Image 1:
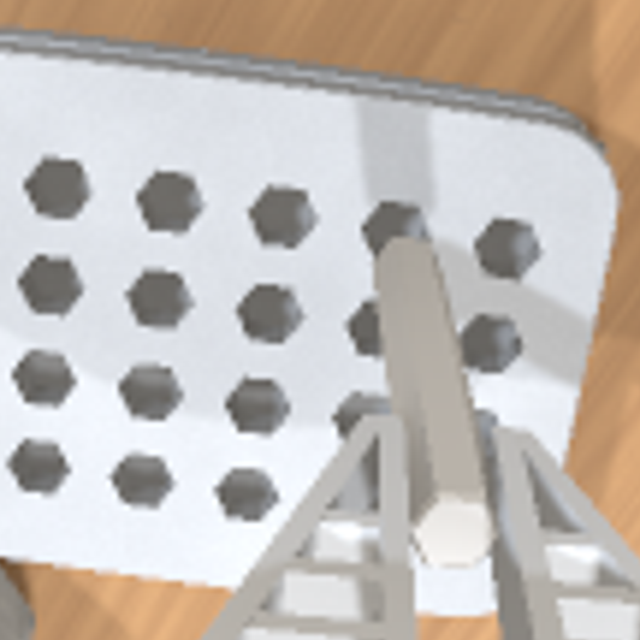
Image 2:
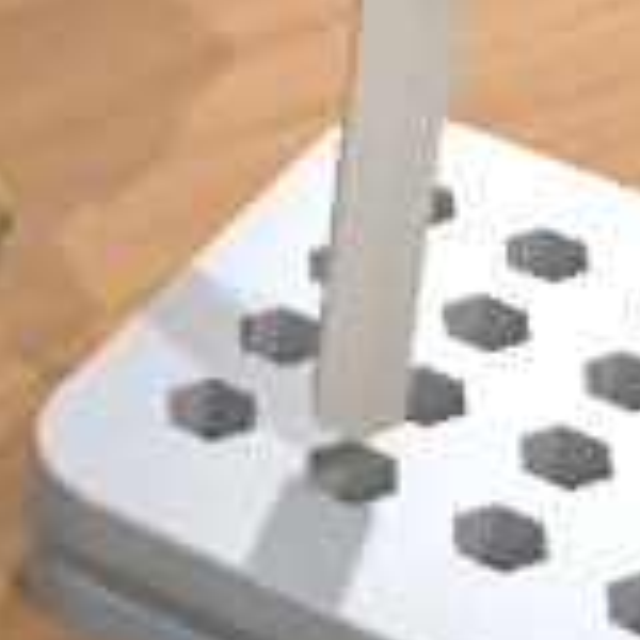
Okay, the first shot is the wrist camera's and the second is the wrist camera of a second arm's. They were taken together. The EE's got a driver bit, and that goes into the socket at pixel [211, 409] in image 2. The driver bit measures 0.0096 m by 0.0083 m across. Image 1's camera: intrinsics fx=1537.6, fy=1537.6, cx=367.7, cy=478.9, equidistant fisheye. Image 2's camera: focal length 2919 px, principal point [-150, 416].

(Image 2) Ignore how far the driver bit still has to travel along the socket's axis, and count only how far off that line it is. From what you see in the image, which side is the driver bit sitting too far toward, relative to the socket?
The right
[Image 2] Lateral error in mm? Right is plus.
13.7 mm
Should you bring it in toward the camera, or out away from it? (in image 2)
Out away from it
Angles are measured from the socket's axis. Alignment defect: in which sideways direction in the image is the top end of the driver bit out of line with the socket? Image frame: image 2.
Left
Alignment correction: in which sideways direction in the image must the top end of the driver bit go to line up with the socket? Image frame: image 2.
Right
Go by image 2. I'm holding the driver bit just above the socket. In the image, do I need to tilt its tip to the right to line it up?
No
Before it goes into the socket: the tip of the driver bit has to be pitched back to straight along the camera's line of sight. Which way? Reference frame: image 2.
Away from the lens
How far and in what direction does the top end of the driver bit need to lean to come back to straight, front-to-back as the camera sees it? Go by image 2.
4° toward the camera
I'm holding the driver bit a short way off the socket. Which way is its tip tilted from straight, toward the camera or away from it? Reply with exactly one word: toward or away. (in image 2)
toward
